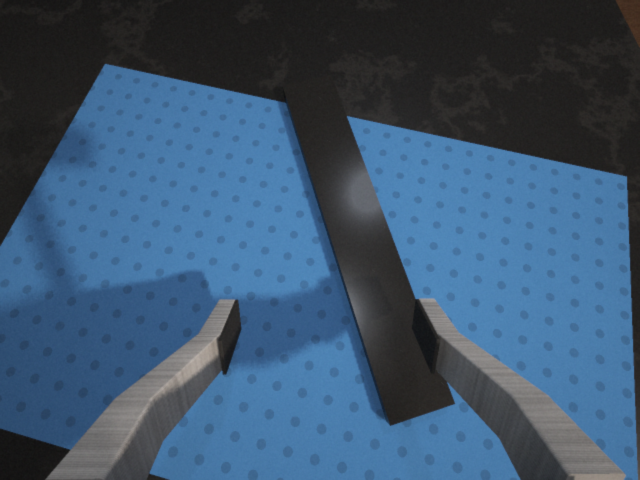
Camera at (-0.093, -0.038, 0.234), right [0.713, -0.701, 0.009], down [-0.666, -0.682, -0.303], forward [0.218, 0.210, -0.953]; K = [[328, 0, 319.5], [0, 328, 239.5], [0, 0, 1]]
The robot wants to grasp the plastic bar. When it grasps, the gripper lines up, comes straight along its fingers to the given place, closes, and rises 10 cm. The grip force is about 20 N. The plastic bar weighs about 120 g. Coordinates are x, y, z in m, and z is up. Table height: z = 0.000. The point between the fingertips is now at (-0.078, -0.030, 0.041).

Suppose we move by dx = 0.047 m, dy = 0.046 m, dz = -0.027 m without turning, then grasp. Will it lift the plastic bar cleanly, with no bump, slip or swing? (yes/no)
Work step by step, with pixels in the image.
Open fingertips: (257, 223) and (397, 223)
Their height above the table: 0.013 m
Way in: clear.
The fingers overlap it by 0.007 m from their tips.
Width at the pads: 0.044 m
Once gripped, the pads press on it about 15° from head-on.
Weight: about 120 g
Center of mass: (354, 223)
The pads can hold that.
Answer: yes

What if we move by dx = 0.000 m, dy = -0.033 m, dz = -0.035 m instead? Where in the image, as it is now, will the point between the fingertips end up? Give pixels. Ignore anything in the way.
(360, 355)

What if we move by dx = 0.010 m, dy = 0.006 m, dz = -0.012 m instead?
(330, 296)

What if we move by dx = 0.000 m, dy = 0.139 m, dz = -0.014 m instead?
(187, 172)

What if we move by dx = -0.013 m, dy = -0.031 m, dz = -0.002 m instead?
(350, 372)
